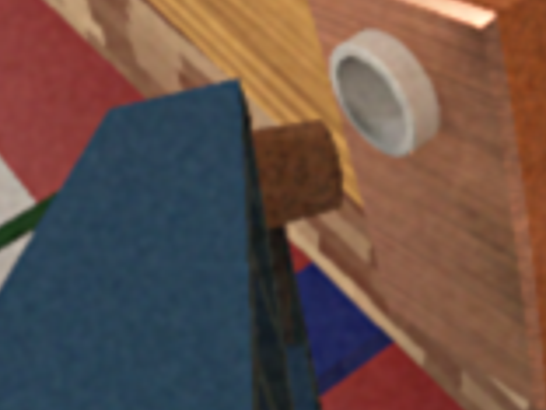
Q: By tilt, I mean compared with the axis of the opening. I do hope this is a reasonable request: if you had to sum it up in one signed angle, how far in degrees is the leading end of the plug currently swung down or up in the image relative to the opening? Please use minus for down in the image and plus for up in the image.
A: -20°

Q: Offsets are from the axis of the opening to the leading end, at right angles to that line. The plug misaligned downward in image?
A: Yes

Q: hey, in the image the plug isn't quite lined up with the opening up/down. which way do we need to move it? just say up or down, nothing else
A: up

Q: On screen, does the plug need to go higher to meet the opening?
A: Yes

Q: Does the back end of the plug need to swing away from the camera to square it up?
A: No

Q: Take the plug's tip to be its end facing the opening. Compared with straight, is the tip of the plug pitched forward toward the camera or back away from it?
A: The tip is pitched forward toward the camera.
